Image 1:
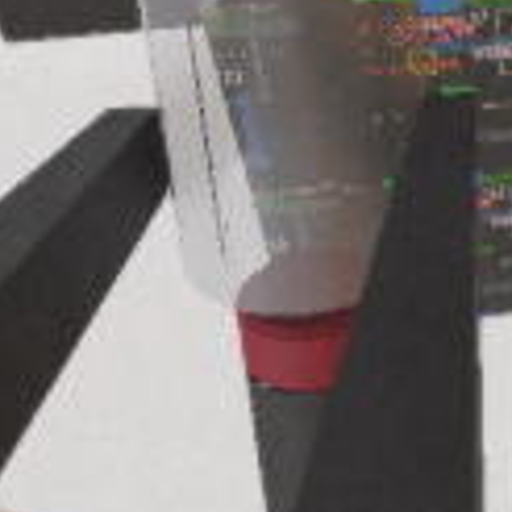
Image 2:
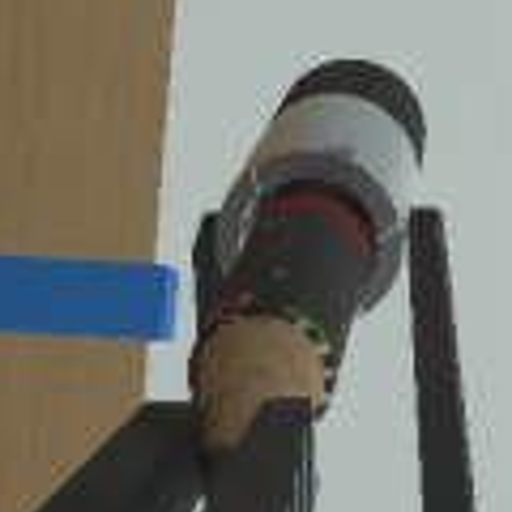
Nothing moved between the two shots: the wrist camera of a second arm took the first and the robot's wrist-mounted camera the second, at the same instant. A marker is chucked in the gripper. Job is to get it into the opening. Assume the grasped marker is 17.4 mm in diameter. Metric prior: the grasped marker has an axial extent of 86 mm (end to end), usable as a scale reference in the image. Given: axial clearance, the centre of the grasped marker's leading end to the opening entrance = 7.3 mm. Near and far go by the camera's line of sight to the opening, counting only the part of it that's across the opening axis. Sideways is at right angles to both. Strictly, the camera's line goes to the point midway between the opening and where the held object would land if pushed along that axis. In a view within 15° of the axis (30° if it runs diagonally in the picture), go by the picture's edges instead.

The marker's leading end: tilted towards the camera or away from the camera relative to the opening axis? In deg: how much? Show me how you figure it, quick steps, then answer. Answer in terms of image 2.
If it were straight, the marker would be seen about 18° from end-on
It's seen about 18° from end-on
Its back end leans 18 - 18 = 0°
Final answer: 0°
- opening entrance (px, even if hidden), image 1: [311, 238]
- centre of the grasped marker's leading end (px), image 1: [311, 287]
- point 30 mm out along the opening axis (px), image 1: [336, 446]
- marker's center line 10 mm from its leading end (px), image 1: [320, 357]
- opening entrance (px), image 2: [309, 242]
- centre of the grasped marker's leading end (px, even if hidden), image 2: [308, 250]
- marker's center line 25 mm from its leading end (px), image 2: [288, 305]
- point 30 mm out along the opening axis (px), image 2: [284, 306]
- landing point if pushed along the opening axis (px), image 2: [314, 236]
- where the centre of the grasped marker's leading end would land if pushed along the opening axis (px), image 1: [305, 234]
